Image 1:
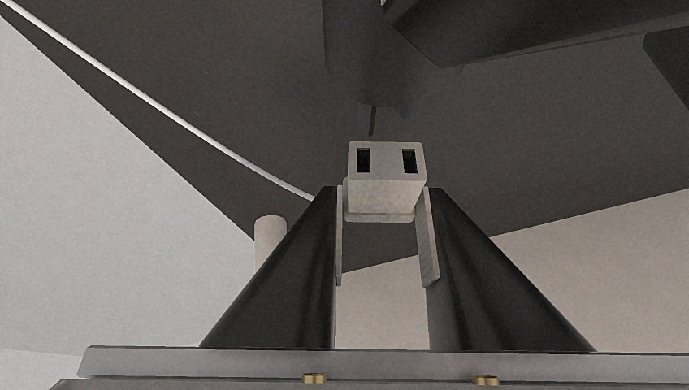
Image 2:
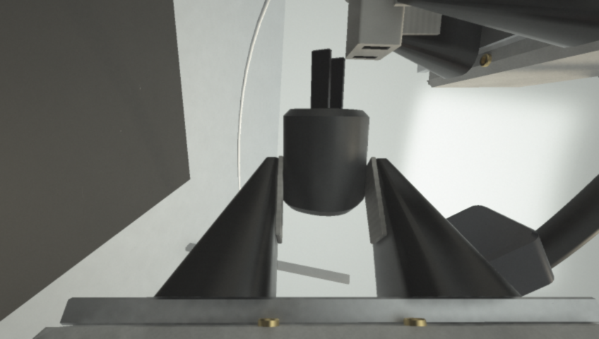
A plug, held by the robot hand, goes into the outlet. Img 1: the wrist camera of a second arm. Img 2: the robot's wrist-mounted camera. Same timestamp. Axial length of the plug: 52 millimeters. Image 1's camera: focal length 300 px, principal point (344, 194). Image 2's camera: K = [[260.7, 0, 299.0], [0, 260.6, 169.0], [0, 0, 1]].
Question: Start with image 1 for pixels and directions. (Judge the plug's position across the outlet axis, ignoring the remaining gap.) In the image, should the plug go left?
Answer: No

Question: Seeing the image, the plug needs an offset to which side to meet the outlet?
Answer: The right

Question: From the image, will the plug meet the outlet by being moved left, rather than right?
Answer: No

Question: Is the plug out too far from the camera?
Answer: Yes

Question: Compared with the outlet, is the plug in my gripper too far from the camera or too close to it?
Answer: It's too far from the camera.

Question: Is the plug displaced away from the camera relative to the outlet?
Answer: Yes

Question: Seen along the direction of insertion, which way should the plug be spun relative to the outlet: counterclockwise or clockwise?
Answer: It should be spun clockwise.

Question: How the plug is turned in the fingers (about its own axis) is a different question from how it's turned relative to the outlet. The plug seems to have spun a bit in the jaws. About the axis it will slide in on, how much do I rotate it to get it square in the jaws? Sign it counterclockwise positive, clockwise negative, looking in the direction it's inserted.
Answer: -30.2°
